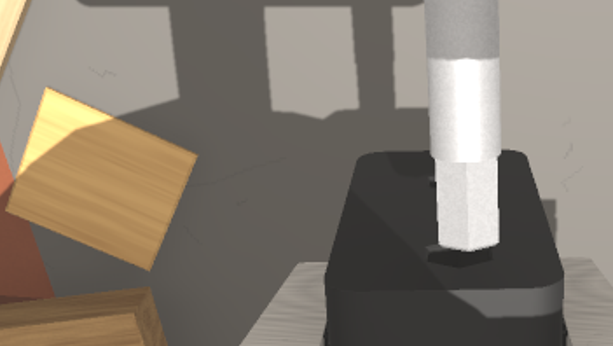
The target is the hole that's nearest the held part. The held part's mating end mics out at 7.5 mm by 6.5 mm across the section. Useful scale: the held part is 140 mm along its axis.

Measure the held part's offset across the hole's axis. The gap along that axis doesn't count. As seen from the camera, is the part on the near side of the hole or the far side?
near

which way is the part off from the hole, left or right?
right

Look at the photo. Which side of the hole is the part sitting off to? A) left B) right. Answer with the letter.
B

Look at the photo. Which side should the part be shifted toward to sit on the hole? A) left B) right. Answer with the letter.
A
